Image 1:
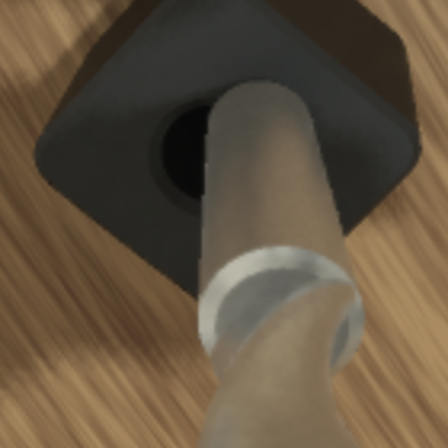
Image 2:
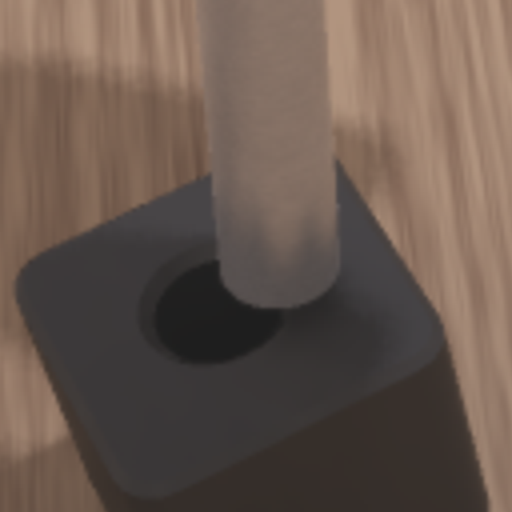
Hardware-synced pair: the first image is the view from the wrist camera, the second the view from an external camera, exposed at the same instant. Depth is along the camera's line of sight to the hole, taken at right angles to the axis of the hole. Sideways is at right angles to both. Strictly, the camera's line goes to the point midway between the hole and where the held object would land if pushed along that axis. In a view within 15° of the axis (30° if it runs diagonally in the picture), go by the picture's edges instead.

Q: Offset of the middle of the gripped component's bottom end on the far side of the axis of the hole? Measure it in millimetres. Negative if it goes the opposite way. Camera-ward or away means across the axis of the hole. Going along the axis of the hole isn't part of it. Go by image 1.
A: -5

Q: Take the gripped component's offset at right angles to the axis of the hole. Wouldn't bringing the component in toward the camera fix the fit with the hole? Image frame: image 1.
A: No

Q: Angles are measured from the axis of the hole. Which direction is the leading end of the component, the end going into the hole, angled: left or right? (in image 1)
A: left

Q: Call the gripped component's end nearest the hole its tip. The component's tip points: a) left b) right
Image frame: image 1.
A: a
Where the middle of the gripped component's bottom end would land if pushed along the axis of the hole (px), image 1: (260, 125)
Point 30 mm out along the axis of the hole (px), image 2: (147, 101)
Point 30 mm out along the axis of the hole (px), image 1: (184, 295)
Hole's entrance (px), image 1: (215, 160)
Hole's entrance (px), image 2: (216, 302)
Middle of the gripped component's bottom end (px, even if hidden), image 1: (260, 128)
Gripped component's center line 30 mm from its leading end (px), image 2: (263, 46)
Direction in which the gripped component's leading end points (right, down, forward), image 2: [-0.10, 0.74, 0.66]

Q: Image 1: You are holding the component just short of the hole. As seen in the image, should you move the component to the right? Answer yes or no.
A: No

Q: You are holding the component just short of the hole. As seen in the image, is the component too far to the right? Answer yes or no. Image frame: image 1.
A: Yes
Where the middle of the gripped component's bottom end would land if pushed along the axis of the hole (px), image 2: (282, 278)

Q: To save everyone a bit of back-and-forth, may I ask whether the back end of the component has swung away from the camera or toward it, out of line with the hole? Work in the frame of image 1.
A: Toward

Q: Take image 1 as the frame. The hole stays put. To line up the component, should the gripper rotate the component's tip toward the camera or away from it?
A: Rotate the tip 8.5° toward the camera.
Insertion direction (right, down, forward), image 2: [0.02, 0.67, 0.74]
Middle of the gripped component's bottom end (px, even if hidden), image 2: (280, 272)

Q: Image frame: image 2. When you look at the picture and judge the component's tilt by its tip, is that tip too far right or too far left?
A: The tip is too far left.

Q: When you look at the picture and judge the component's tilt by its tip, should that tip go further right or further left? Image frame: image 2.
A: The tip should go further right.
